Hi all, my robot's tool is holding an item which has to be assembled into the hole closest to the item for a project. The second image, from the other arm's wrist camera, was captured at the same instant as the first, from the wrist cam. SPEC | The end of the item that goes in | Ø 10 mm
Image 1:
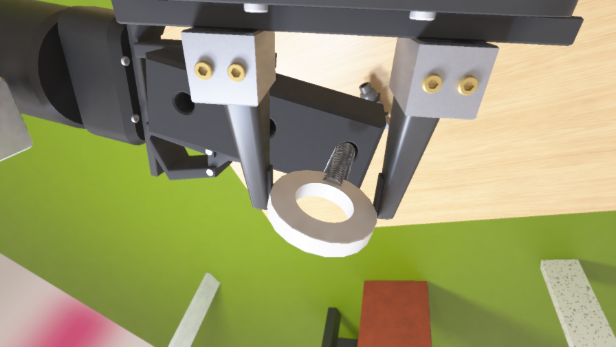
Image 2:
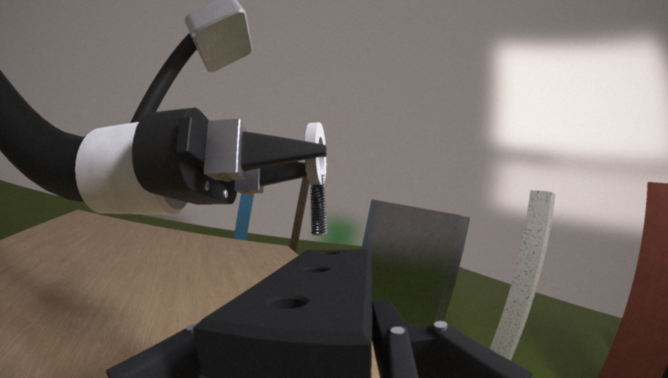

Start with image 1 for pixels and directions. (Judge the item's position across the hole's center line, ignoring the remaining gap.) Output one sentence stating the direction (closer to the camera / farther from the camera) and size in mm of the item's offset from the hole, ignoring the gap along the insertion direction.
The item is 6.0 mm closer to the camera.
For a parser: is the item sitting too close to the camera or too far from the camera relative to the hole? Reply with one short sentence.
It is too close to the camera.
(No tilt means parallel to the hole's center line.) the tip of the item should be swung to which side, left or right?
left
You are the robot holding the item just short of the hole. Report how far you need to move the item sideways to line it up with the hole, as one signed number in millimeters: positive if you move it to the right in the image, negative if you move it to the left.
+1.2 mm
